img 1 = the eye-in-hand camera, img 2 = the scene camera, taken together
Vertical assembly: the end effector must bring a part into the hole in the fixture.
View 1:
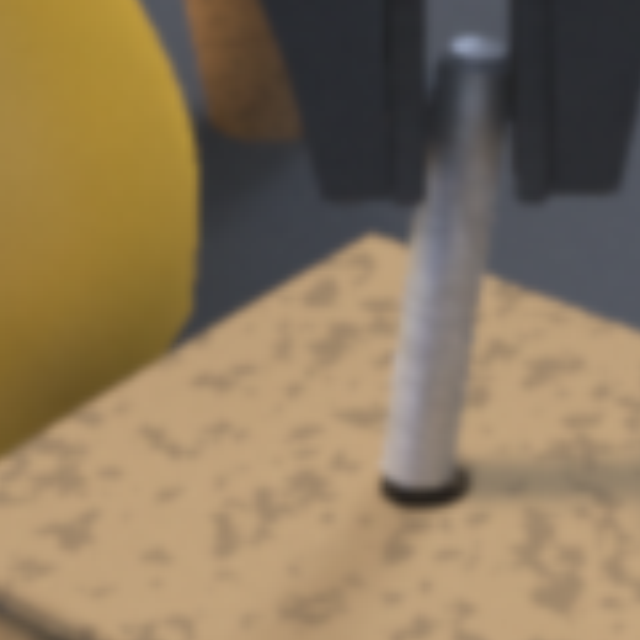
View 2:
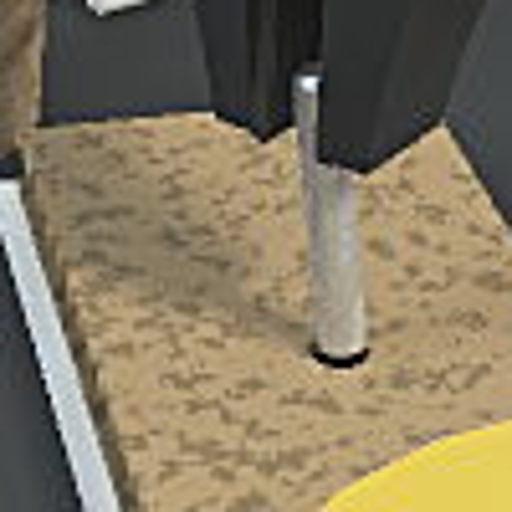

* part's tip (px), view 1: (416, 477)
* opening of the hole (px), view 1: (425, 483)
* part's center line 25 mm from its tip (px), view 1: (469, 113)
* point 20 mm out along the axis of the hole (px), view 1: (414, 202)
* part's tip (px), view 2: (343, 350)
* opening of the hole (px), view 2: (339, 350)
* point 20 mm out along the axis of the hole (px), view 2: (353, 168)
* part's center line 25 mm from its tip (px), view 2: (320, 112)
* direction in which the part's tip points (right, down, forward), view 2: [0.16, 0.82, 0.55]
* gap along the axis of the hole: 0.4 mm
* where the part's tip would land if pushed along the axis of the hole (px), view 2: (343, 353)
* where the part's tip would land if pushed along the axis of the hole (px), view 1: (417, 482)

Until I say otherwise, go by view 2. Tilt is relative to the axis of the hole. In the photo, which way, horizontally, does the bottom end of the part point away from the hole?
Right

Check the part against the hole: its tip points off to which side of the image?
Right

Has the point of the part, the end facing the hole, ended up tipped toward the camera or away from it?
Toward the camera

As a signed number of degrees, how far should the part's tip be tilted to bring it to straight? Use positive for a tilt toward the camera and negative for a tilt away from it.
-3°

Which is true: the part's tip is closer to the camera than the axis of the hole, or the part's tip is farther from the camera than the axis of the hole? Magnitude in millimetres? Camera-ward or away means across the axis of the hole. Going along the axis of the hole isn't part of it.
closer, 0.4 mm
